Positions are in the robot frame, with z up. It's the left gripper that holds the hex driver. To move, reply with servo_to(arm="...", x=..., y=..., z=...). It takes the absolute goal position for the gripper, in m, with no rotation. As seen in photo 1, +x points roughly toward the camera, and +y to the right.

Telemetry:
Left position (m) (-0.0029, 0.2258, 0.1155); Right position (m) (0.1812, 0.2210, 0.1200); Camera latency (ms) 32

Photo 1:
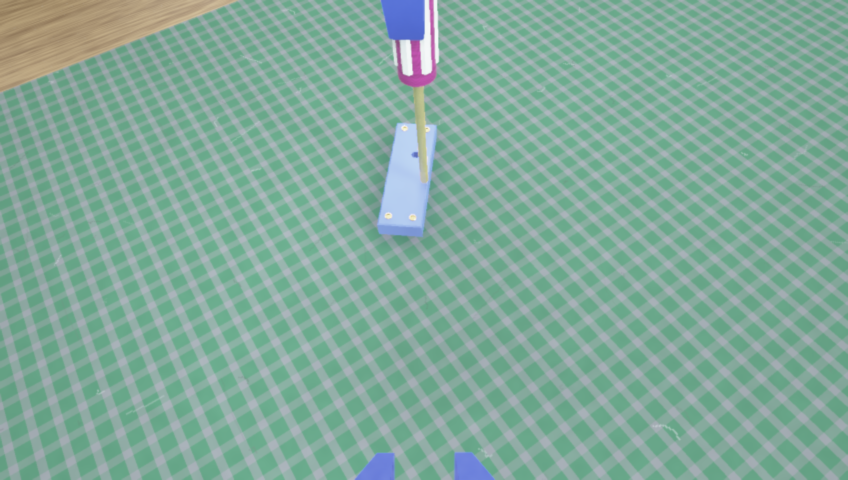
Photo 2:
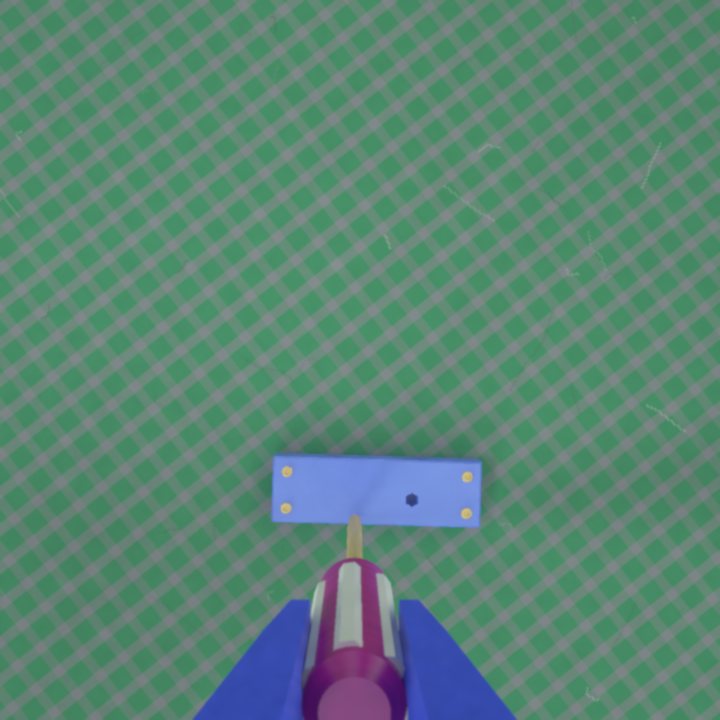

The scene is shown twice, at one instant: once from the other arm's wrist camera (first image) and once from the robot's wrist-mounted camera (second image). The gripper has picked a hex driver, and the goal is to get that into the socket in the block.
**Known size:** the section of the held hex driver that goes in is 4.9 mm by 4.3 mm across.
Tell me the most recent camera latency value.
32 ms
